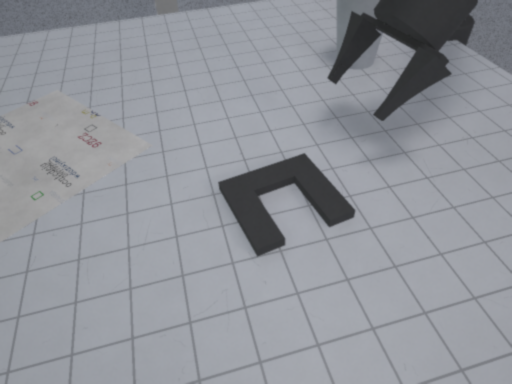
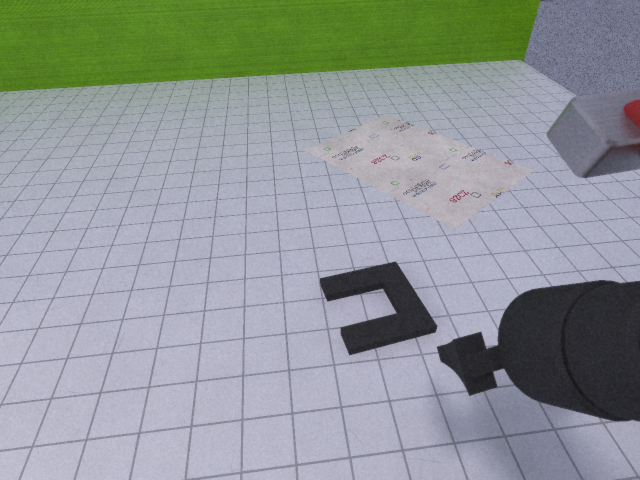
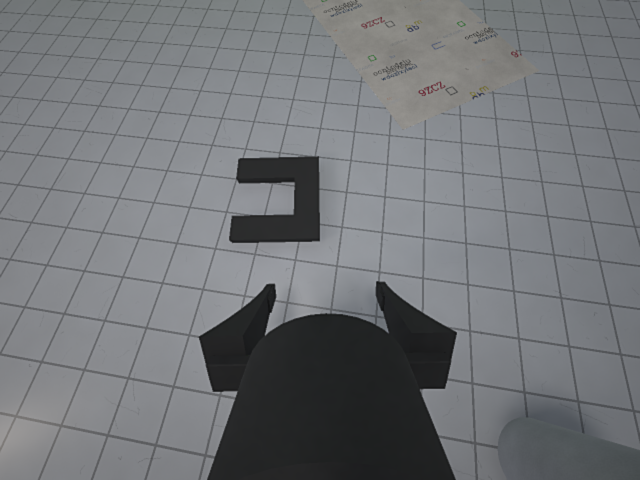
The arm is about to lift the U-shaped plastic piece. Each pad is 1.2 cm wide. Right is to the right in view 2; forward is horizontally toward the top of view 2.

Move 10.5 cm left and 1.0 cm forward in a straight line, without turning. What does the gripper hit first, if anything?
Nothing
